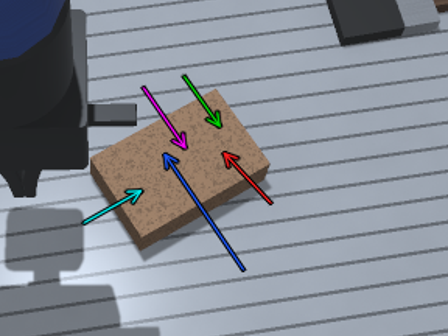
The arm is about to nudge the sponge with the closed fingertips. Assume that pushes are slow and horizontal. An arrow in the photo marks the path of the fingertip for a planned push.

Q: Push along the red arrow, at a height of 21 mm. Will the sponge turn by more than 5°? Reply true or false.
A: true
